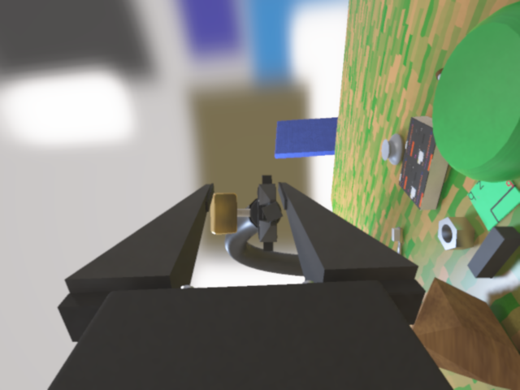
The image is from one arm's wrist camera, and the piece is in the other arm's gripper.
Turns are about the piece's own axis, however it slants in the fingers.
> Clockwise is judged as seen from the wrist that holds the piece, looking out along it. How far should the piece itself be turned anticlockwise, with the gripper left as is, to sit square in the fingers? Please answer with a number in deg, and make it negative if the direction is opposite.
23
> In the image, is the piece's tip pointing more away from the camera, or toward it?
Toward
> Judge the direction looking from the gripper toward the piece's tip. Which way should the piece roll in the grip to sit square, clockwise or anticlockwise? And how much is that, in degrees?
Anticlockwise, 23 degrees
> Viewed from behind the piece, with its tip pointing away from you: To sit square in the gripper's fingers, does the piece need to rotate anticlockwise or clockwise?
Anticlockwise
